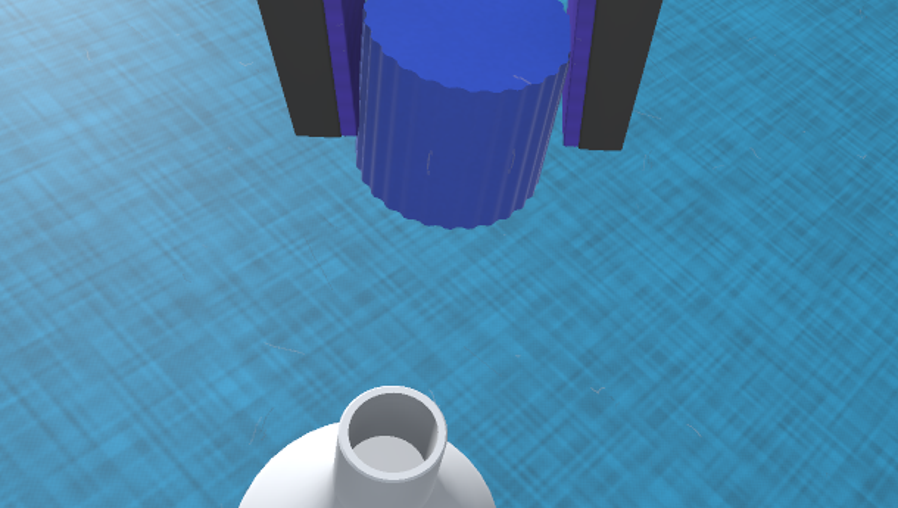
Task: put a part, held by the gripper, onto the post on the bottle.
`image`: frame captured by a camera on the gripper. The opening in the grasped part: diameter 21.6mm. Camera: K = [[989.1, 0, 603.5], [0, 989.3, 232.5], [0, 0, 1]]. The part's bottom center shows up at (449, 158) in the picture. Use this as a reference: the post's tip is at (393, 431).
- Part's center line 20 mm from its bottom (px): (467, 48)
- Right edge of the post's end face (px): (445, 440)
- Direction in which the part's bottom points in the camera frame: [-0.23, 0.63, 0.74]
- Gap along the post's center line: 70 mm

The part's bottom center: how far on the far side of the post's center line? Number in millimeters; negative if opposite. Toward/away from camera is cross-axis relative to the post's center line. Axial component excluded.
5

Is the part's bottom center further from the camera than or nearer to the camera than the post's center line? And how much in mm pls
Further, 5 mm

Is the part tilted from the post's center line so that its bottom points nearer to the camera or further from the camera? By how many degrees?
0°

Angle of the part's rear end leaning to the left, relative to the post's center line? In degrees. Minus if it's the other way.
2

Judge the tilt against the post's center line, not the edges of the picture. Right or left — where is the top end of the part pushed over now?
It is pushed over to the left.
